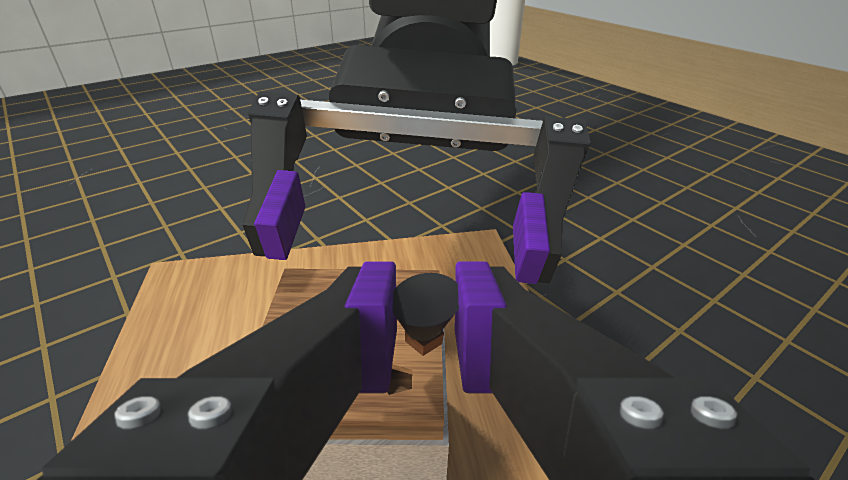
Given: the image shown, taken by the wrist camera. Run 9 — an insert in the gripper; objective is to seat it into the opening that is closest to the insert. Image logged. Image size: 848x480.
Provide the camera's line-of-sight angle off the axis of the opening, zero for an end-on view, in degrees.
37
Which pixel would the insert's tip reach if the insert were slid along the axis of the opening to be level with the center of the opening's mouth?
(423, 367)
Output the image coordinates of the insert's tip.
(424, 337)
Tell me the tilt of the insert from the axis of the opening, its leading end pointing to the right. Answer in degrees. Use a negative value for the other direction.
0
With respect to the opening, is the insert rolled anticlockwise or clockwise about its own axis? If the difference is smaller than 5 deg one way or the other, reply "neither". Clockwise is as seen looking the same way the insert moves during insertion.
anticlockwise
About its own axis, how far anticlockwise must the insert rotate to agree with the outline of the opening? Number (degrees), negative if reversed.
-15
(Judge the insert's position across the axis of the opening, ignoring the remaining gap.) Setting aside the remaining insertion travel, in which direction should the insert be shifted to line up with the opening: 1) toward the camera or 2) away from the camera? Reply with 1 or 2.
1
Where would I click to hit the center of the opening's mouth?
(396, 379)
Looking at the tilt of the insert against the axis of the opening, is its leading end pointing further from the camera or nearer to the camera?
further
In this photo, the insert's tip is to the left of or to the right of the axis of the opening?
right
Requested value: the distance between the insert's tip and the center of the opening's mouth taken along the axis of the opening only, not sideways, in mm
12.6
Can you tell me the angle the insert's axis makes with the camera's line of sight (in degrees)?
18
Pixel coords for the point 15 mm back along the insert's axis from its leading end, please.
(425, 318)
